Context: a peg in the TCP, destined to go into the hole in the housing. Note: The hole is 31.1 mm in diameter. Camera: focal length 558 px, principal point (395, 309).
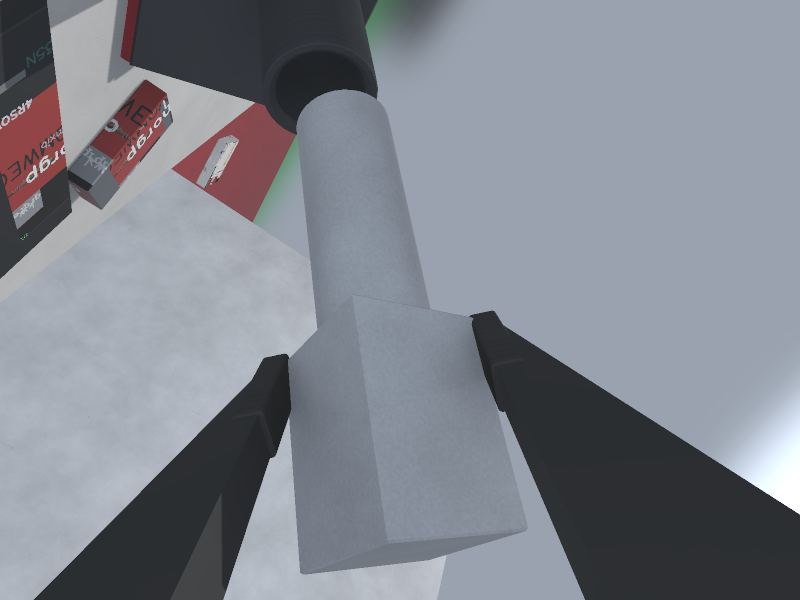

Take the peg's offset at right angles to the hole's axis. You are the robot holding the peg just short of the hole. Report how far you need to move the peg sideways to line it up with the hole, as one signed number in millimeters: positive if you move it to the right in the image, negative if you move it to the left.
-5.6 mm
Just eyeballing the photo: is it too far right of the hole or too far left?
It's too far right.
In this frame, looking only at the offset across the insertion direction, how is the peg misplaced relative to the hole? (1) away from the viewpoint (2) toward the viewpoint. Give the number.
2
